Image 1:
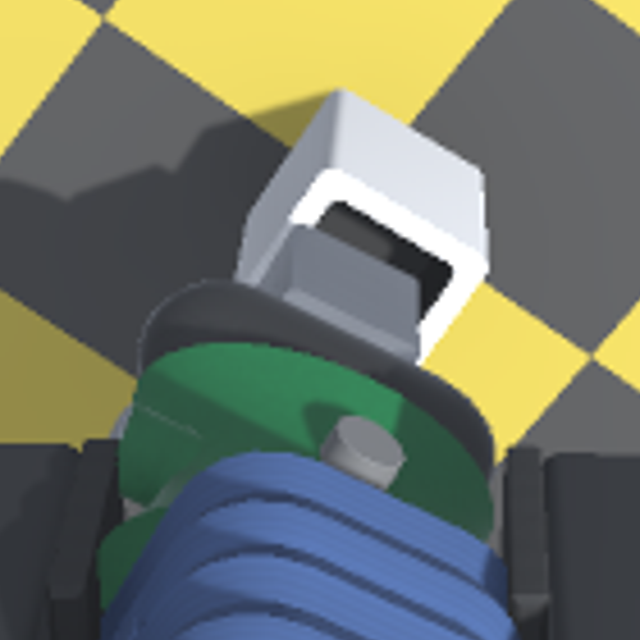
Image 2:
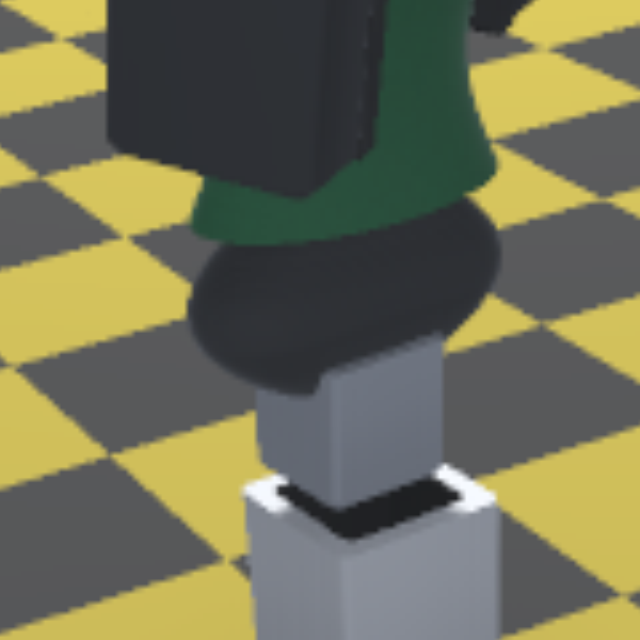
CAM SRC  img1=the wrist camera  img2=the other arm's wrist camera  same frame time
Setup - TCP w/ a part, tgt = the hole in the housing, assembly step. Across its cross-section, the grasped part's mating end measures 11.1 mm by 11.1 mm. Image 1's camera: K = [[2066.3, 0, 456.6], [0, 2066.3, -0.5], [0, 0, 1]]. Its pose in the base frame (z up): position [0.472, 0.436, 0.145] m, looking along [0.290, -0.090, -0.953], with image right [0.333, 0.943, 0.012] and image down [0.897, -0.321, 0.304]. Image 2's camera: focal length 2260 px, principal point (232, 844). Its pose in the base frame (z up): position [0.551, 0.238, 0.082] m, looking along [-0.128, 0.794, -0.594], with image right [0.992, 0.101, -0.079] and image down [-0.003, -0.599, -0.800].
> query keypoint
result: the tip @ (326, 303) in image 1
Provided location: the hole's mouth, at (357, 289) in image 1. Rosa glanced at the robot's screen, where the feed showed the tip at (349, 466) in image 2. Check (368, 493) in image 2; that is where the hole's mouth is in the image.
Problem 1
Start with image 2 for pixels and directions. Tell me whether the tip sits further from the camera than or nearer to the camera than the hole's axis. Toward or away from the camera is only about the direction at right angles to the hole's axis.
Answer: Nearer
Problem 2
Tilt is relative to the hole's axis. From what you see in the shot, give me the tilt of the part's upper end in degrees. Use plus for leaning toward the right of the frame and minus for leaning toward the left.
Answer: 2°
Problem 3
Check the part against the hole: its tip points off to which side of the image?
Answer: Left
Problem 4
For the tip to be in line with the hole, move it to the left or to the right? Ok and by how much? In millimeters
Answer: Right, 1.4 mm
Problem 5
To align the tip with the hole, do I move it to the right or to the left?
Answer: Right
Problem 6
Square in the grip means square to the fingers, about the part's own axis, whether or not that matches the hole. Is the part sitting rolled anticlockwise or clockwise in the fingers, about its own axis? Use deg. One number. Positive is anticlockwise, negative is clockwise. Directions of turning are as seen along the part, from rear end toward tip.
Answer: -29
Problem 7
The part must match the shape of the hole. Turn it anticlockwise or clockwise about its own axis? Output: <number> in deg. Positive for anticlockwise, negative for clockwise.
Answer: -3
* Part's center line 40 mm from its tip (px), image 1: (305, 616)
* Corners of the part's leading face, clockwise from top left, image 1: (299, 221), (417, 280), (352, 383), (235, 326)
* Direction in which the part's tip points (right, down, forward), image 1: [-0.03, -0.34, 0.94]
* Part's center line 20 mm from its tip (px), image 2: (347, 229)
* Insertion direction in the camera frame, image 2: [0.08, 0.80, 0.59]
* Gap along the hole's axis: 3.6 mm
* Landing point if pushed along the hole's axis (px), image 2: (351, 506)
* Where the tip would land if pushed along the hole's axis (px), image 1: (328, 283)
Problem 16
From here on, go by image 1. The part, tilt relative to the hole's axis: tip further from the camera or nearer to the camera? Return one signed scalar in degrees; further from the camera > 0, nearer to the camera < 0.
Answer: -2
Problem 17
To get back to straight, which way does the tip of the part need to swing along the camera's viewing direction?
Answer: Away from the camera
